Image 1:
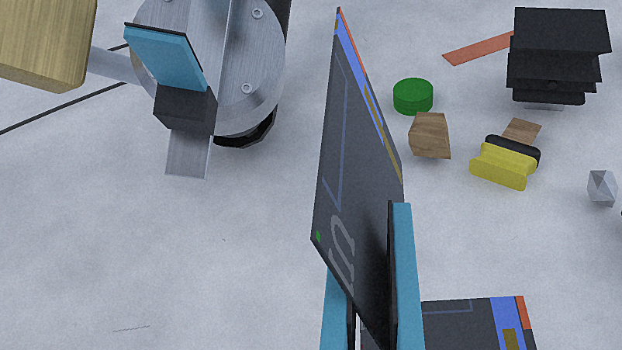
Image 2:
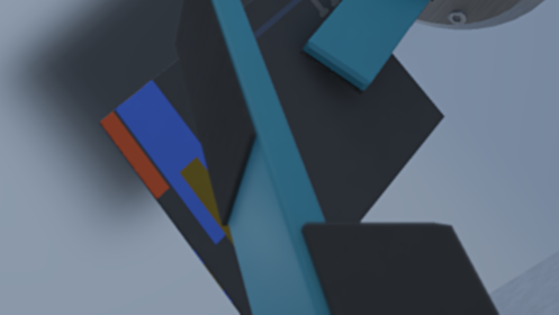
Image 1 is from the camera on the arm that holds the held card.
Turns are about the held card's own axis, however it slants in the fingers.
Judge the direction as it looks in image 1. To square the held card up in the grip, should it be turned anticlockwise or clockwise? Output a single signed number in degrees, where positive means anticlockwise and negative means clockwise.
-20
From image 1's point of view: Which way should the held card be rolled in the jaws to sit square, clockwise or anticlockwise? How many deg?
Clockwise, 20°
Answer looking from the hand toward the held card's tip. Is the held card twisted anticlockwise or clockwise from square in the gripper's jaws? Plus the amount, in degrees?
Anticlockwise, 20°
